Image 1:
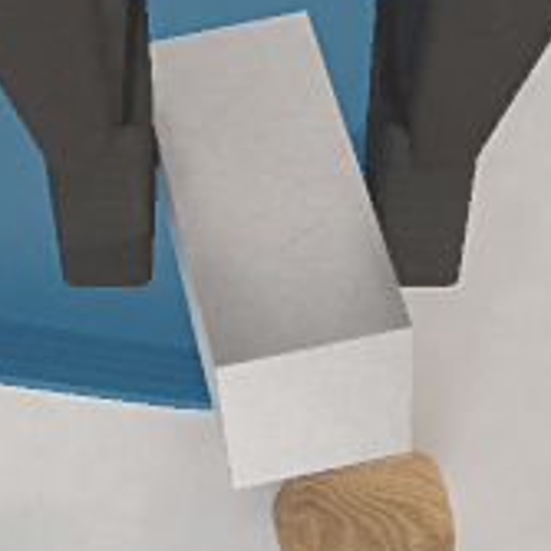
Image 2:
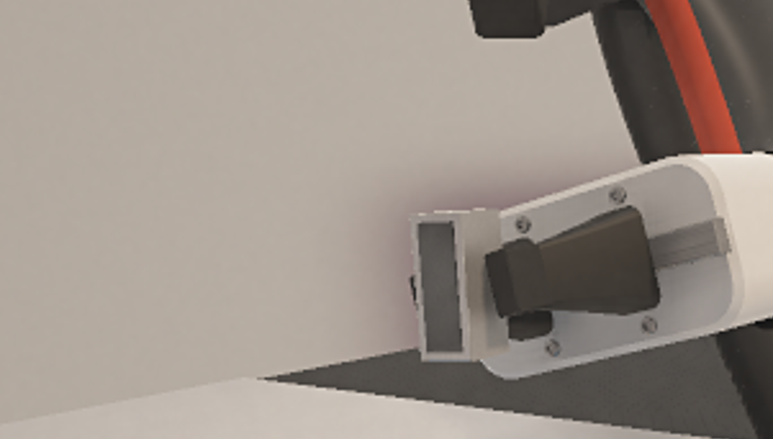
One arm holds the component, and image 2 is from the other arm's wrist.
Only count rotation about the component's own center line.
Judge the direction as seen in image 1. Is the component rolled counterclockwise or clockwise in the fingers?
Counterclockwise

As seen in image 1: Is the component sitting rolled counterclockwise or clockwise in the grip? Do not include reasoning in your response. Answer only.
Counterclockwise

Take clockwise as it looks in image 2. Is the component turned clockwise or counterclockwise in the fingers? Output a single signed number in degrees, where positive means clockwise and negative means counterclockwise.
12

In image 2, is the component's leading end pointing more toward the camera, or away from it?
Toward
